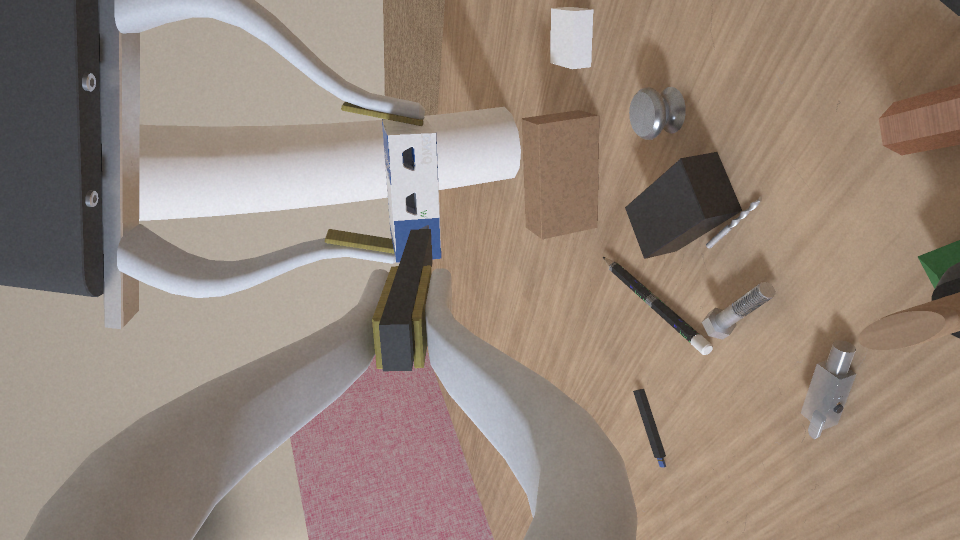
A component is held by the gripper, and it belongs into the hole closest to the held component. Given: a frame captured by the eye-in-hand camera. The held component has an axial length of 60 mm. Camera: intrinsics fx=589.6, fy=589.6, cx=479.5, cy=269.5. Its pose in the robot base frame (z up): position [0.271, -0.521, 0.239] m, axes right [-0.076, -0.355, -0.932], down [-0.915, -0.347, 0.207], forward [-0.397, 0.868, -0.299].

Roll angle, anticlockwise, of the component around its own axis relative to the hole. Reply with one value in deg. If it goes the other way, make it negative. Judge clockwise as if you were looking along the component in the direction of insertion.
0.0

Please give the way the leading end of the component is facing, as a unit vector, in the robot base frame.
[-0.03, 0.94, -0.35]

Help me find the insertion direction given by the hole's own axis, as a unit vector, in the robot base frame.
[0.00, 0.99, -0.16]

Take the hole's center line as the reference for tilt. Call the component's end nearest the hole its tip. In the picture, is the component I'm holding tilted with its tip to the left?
No

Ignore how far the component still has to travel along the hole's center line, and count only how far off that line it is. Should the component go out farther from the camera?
No

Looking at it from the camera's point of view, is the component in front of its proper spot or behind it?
behind

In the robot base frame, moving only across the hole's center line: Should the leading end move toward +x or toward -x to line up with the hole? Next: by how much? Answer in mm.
0.5 mm +x

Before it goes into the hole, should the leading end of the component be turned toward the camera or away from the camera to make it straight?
toward

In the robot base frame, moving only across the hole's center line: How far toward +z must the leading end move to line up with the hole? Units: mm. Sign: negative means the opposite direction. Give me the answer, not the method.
+0.5

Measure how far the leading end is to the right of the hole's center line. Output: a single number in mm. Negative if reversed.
+0.4

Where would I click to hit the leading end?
(424, 236)

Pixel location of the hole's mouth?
(411, 204)

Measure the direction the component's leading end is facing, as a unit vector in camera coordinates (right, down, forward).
[-0.01, -0.37, 0.93]

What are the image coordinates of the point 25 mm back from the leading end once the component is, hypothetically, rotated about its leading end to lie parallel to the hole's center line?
(436, 272)

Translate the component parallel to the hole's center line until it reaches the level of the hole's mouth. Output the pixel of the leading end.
(413, 205)
